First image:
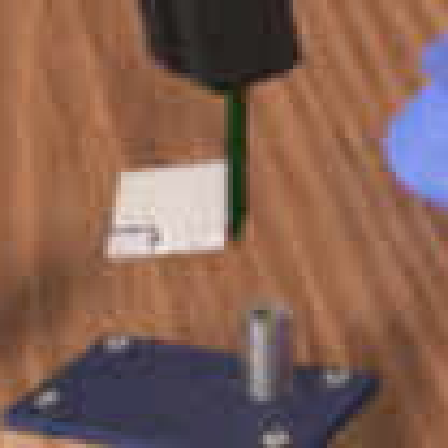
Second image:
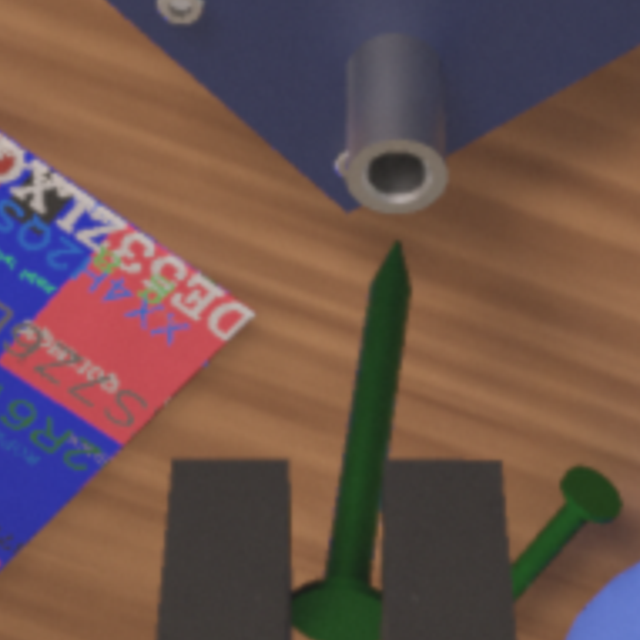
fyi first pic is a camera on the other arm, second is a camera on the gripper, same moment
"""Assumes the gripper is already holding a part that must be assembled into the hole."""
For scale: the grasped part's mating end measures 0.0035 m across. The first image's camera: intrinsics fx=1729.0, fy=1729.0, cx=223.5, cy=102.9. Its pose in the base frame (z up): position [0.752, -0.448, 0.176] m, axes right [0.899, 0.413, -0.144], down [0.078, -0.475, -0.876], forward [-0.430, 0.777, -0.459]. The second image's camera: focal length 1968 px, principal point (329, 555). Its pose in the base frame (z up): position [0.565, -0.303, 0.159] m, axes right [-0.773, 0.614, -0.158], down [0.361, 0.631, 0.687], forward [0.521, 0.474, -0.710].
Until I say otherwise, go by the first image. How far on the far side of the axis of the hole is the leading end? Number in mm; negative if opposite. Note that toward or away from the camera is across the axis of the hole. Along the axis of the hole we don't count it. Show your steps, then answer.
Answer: The first image: leading end at (236, 244), hole at (267, 312)
The second image: leading end at (397, 242), hole at (396, 177)
Let g be the gap along the axis, d the offset away from the first image's camera, and s the offset to the right in the first image
s ≈ -4.6 mm
In the first image it looks 11.0 mm out along the axis: 0.93 g + 0.37 d = 11.0
In the second image it looks 0.0 mm across the axis (right is positive): 0.89 d - 0.46 s = 0.0
Solving: g = 12.8 mm, d = -2.4 mm
Answer: -2.4

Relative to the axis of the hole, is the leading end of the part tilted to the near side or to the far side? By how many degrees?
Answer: Far side, 6 degrees

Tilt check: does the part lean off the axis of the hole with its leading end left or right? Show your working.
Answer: Leading end at (236, 244)
20 mm back along its center line: (237, 130)
If it were straight, that would be at (231, 126)
The difference has a component of 5.7 px right
At about 6.29 px/mm, that's 5.7 / 6.29 = 0.9 mm
Its rear end leans asin(0.9 / 20) = 3° that way, so its leading end points left
Answer: Left
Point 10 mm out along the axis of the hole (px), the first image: (264, 255)
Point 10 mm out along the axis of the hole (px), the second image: (398, 260)
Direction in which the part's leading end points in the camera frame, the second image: [0.13, -0.81, 0.58]
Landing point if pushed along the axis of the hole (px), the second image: (395, 133)
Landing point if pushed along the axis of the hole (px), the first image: (239, 318)
